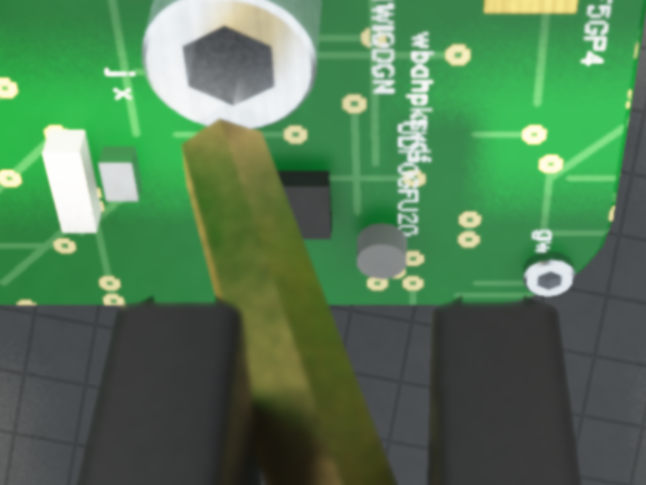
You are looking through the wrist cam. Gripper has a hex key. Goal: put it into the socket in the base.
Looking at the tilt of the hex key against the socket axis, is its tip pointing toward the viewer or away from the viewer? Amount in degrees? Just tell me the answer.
15 degrees away
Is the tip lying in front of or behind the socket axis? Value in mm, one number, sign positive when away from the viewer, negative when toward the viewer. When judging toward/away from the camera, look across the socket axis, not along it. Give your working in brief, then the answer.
Tip at (223, 155), socket at (229, 66)
Gap along the axis ≈ 5.3 mm
Pushed straight in, it lands at (230, 109)
Its miss has a component of 41.6 px away from the viewer
Scale that way ≈ 10.41 px/mm
Offset = 41.6 / 10.41 = 4.0 mm
Answer: +4.0
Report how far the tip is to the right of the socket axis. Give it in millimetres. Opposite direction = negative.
+0.6
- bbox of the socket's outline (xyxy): [182, 27, 274, 104]
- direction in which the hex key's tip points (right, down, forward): [-0.27, -0.48, 0.84]
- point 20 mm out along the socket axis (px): (197, 266)
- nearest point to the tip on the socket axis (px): (221, 112)
